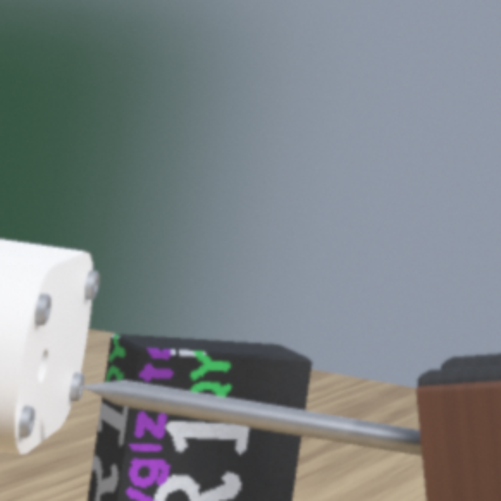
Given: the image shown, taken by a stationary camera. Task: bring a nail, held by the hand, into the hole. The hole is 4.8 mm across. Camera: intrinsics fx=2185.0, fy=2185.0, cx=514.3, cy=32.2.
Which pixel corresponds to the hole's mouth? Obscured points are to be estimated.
(43, 365)

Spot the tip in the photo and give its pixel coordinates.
(84, 386)

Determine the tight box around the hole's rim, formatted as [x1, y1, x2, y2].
[38, 348, 47, 382]

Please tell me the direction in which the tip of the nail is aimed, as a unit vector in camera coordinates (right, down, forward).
[-0.99, -0.16, 0.00]

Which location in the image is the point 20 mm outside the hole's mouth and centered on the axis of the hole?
(183, 385)

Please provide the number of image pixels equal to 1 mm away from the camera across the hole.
1.4

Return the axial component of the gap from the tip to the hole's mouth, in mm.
6.3 mm

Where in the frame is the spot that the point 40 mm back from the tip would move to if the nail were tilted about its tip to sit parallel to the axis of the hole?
(365, 427)

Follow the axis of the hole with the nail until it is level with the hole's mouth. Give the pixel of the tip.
(41, 380)

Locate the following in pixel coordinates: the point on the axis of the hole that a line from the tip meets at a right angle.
(87, 371)

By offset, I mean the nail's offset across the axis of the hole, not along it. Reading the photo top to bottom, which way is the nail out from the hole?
Toward the bottom

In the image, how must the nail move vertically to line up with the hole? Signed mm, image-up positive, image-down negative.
+2.1 mm

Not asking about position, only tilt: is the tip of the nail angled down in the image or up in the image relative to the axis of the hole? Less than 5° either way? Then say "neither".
neither

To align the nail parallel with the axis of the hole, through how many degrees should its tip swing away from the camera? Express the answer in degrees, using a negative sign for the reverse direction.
1
